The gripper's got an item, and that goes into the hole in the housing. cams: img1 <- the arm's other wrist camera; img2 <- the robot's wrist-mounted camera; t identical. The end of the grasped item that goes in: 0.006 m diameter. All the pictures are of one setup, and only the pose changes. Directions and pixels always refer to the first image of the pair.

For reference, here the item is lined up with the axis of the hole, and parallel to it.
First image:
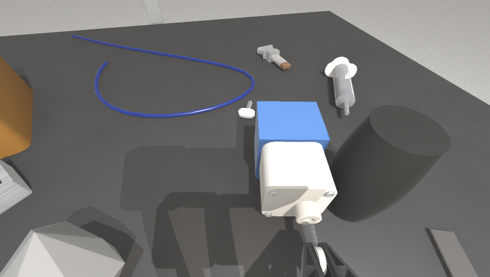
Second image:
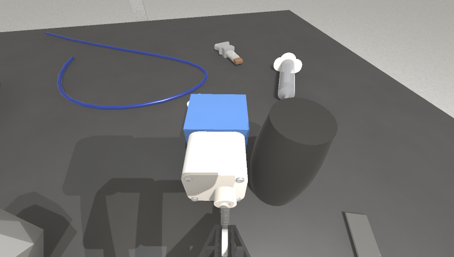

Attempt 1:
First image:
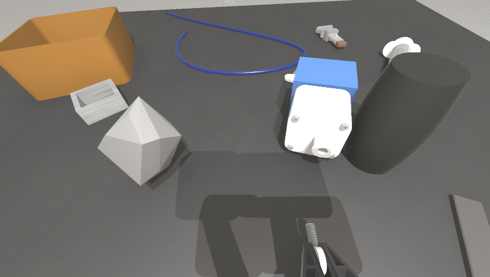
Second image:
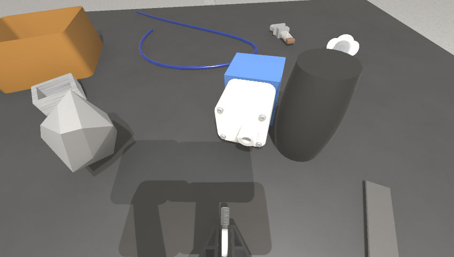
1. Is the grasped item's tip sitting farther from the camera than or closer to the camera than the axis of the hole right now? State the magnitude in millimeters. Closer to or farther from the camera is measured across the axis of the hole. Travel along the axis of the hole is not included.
12 mm farther
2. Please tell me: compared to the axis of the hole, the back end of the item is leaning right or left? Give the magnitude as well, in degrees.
17° right
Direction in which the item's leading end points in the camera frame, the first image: [0.00, -0.75, 0.66]

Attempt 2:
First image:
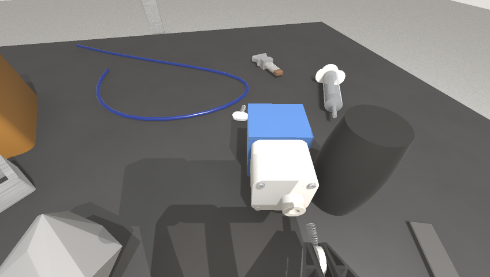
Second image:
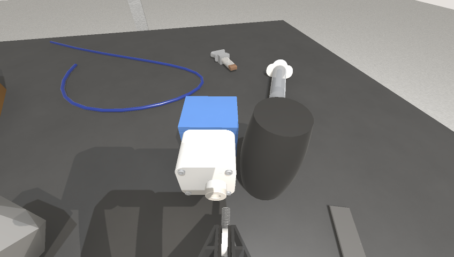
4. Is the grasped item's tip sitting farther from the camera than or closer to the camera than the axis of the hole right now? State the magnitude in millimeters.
3 mm closer
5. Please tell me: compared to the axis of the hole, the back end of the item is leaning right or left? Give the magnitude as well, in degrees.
2° left
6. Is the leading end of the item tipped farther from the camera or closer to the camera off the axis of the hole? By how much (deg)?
1° farther
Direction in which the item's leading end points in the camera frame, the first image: [0.03, -0.72, 0.69]

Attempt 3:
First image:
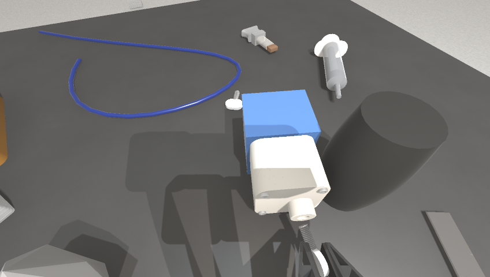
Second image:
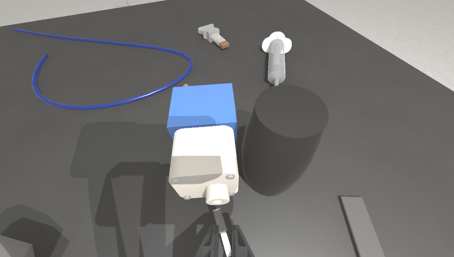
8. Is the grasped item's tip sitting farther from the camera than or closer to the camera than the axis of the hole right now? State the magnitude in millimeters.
0 mm
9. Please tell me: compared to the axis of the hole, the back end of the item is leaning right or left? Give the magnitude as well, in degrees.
9° right
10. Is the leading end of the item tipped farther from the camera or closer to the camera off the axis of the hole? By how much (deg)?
19° closer
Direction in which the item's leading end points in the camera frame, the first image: [-0.31, -0.89, 0.33]

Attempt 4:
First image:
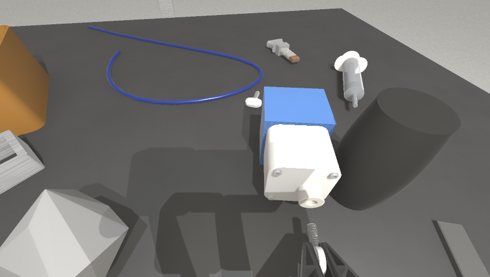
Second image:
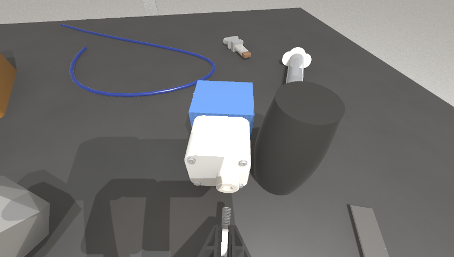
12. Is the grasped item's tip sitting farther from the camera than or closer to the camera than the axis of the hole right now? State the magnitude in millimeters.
8 mm farther
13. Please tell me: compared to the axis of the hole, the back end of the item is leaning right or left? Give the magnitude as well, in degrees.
0°
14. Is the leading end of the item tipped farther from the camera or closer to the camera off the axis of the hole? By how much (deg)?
0°
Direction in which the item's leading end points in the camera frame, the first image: [0.06, -0.74, 0.66]
